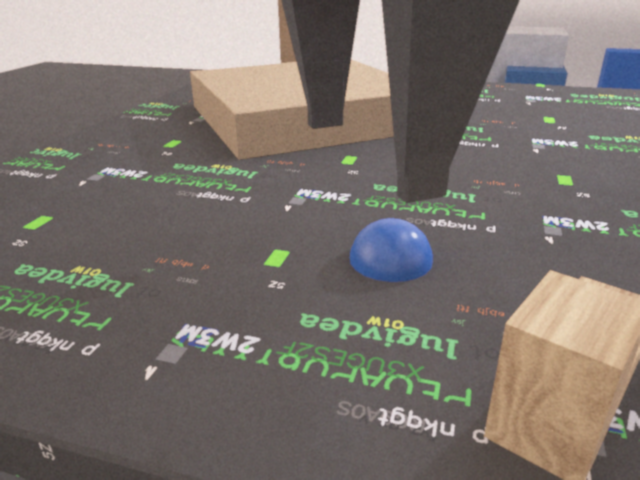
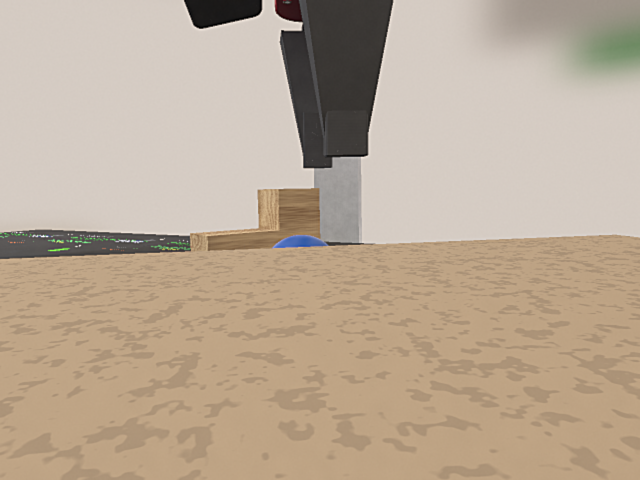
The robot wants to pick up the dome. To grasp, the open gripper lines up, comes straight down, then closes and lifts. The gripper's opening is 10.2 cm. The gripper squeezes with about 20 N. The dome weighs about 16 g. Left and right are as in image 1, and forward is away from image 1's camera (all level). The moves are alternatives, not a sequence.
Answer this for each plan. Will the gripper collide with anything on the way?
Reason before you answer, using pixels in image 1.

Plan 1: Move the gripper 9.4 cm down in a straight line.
Path of the gripper's tip: (365, 154) to (360, 305)
Height above the table: 6.5 cm to -2.9 cm
After 6.5 cm, a finger hits the table at (422, 311).
Answer: Yes

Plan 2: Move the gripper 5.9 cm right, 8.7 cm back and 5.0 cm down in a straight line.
Path of the gripper's tip: (365, 154) to (523, 342)
Height above the table: 6.5 cm to 1.5 cm
After 5.4 cm, a finger hits the stepped block at (546, 275).
Answer: Yes

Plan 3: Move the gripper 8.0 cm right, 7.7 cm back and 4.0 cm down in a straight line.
Path of the gripper's tip: (365, 154) to (570, 307)
Height above the table: 6.5 cm to 2.5 cm
After 5.4 cm, a finger hits the stepped block at (550, 270).
Answer: Yes
